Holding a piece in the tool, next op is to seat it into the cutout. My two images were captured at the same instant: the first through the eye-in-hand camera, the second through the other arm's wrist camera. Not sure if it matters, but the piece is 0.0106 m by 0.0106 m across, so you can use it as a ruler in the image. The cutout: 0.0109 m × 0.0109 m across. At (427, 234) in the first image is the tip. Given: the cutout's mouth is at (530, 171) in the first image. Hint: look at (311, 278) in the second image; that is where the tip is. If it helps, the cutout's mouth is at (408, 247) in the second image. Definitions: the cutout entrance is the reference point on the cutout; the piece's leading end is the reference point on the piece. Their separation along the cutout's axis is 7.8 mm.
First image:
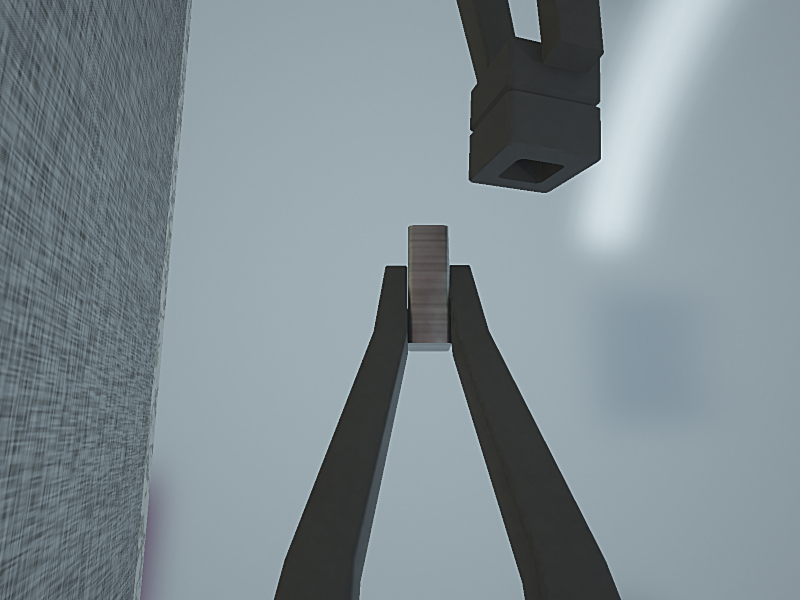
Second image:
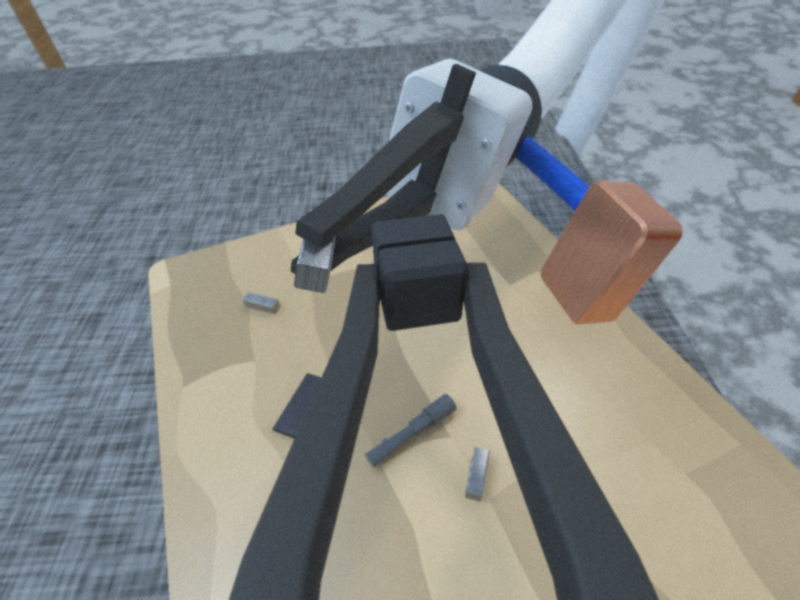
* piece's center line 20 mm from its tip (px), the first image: (428, 304)
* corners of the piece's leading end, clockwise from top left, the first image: (408, 225), (448, 225), (445, 242), (407, 242)
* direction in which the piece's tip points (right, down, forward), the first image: [0.01, -0.95, 0.30]
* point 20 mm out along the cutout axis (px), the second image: (396, 210)
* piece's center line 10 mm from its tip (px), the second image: (315, 259)
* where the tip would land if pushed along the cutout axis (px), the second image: (313, 295)
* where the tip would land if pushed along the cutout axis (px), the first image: (428, 206)
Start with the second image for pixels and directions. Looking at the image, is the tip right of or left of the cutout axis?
left
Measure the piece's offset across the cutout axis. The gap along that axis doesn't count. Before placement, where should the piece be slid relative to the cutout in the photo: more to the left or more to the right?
It should be slid more to the right.
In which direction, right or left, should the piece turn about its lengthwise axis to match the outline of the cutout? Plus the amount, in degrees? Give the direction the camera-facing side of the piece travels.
15.2° left
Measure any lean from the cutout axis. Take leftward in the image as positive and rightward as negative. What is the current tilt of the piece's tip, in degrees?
10.3°
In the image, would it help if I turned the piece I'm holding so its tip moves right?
Yes
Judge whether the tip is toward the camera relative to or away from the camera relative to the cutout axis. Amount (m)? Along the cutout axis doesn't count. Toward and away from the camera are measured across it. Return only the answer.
0.0114 m away
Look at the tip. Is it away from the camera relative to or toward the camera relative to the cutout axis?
away
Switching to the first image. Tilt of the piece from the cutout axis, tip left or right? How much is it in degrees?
3.6° left
